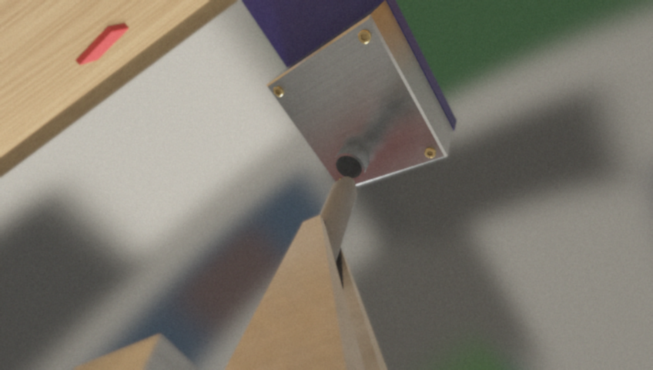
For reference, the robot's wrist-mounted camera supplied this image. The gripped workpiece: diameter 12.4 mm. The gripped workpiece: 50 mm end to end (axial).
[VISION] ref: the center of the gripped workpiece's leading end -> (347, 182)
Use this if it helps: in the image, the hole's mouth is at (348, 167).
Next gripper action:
Tilt the gripped workpiece's rear end 4 degrees to the left and 7 degrees away from the viewer, pivoting on its leading end. Shift the gripped workpiece 3.1 mm to the left and 2.1 mm toward the viewer. Then push it straight in.
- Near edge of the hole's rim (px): (353, 157)
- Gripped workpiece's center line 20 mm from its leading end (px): (337, 208)
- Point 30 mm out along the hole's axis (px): (326, 207)
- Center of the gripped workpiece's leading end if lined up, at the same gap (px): (343, 176)
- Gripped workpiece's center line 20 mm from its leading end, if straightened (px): (332, 210)
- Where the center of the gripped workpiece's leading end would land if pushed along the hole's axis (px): (352, 173)
